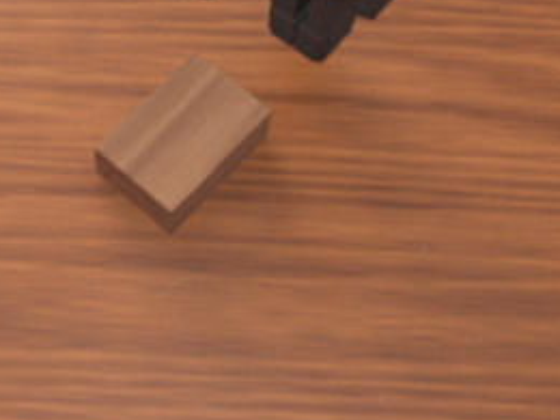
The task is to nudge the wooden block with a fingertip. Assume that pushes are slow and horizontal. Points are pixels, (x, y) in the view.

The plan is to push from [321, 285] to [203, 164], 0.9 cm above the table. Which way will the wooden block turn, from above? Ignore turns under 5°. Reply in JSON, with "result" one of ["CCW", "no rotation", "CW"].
{"result": "no rotation"}
